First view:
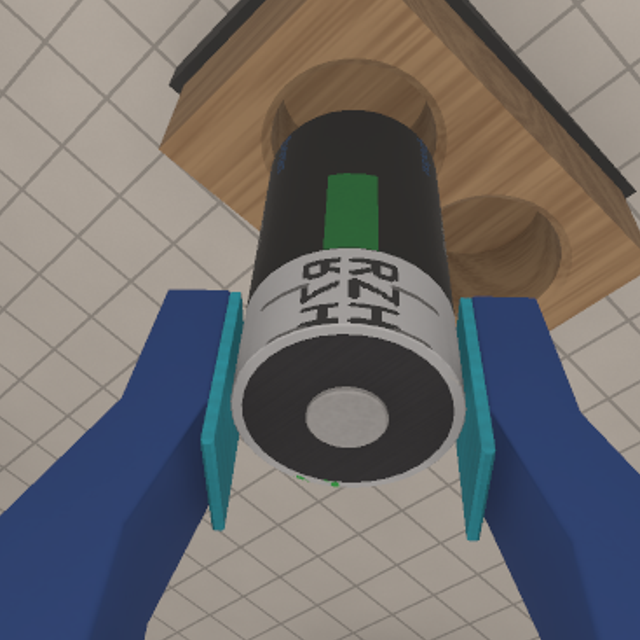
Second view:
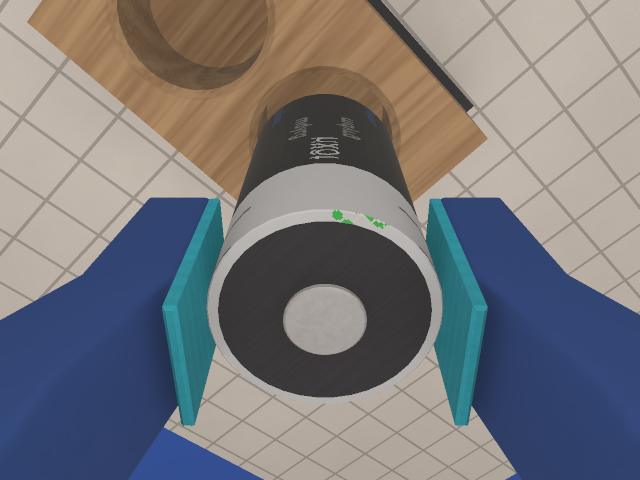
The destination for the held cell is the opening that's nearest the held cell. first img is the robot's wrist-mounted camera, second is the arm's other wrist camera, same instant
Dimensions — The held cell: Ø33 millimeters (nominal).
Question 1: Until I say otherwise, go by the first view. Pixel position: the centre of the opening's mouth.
x=353, y=146
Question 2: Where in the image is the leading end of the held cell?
x=352, y=184
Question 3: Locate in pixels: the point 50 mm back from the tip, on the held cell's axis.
x=348, y=359
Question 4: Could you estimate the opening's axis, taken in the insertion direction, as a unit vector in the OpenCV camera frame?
[0.06, -0.60, 0.80]
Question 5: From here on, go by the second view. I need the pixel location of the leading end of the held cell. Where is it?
x=324, y=163
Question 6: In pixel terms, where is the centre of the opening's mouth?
x=324, y=144
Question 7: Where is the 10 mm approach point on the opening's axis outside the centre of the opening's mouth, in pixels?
x=324, y=157
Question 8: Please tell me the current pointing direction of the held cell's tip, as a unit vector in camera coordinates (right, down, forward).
[0.00, -0.47, 0.88]
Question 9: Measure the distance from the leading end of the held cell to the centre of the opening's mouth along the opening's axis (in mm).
15.1 mm
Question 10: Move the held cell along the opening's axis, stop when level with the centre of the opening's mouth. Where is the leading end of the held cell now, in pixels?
x=324, y=143
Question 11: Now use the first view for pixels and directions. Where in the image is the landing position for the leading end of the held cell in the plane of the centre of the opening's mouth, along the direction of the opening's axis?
x=353, y=147
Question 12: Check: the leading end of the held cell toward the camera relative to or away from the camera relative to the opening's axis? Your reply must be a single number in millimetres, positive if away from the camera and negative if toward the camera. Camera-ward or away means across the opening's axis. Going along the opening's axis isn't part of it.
0.3
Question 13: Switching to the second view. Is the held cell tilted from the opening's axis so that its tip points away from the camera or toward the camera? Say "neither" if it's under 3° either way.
neither
